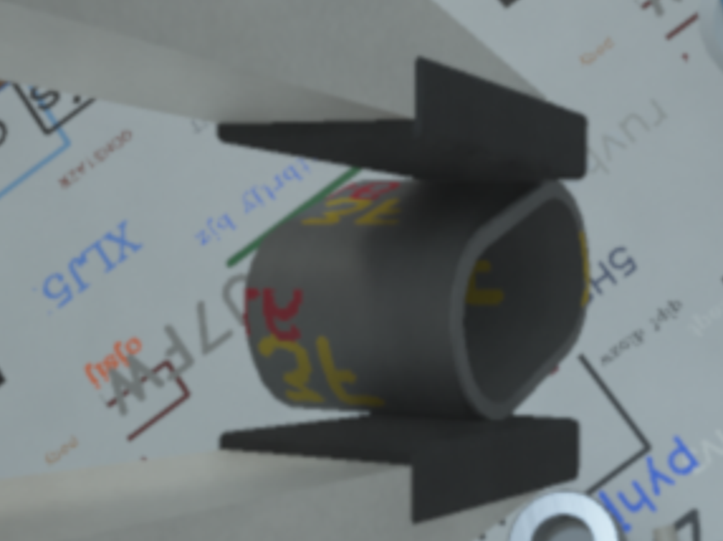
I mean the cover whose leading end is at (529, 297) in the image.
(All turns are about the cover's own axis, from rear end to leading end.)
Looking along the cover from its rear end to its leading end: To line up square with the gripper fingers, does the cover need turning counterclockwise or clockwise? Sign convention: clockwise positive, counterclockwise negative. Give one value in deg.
-23
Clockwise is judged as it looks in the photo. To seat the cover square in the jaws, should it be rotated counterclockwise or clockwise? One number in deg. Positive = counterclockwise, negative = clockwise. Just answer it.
-23
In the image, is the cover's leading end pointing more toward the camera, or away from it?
Toward
